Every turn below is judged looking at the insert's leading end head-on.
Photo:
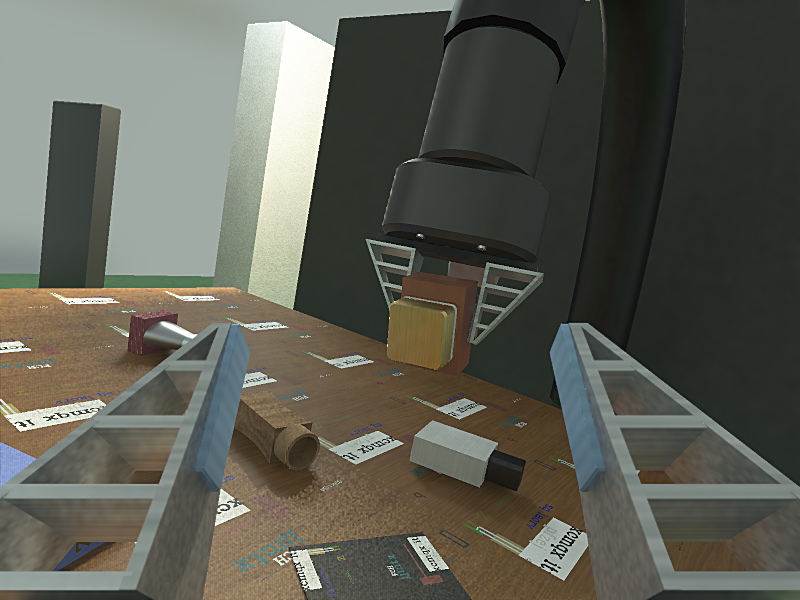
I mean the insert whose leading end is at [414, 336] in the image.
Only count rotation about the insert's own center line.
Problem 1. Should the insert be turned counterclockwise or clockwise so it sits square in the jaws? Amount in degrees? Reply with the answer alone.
Clockwise, 4°
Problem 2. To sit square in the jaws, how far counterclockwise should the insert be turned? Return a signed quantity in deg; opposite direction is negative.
-4
